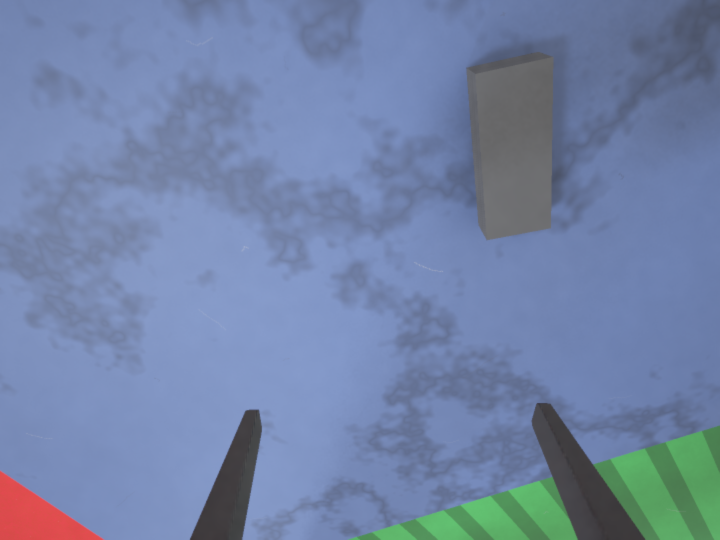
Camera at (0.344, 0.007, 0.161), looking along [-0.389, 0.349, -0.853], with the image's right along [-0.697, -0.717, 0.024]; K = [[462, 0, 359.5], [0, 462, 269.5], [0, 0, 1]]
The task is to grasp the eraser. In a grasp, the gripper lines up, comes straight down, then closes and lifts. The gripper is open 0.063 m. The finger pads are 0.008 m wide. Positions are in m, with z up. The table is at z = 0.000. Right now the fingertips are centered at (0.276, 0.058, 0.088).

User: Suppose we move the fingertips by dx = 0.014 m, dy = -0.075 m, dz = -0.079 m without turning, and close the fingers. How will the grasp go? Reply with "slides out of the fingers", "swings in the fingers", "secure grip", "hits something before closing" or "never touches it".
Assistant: secure grip

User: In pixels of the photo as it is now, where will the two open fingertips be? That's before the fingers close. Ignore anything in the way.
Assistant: (421, 71) and (625, 69)

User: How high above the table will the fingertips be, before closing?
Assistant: 0.008 m
